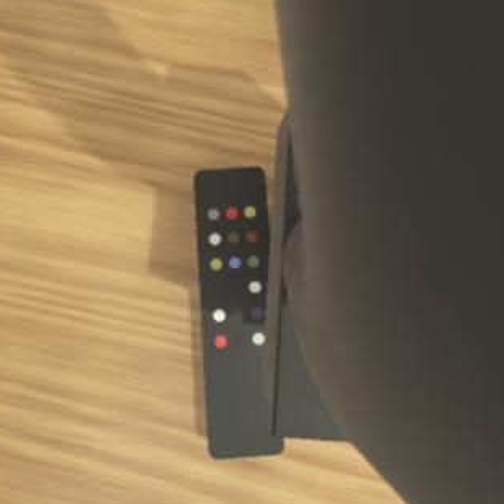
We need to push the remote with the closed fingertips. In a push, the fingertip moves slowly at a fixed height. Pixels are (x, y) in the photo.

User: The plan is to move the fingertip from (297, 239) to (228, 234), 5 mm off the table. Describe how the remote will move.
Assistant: It slides, and turns counterclockwise by about 20° (seen from above).
